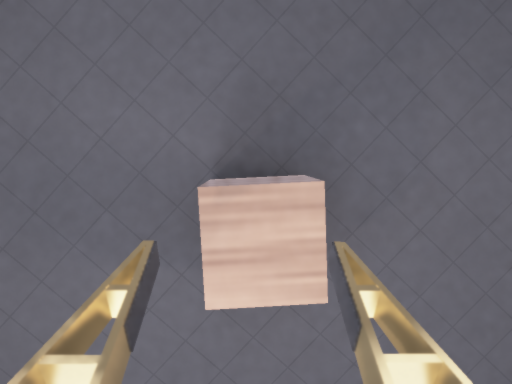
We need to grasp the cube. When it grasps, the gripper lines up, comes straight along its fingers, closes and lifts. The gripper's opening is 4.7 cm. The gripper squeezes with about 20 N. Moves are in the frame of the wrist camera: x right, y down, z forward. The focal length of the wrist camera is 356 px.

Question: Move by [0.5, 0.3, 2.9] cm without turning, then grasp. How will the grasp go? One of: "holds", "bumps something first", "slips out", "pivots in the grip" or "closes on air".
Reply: holds

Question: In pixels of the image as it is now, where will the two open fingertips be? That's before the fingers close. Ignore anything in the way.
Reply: [194, 248] and [326, 249]

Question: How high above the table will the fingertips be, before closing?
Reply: 2.8 cm
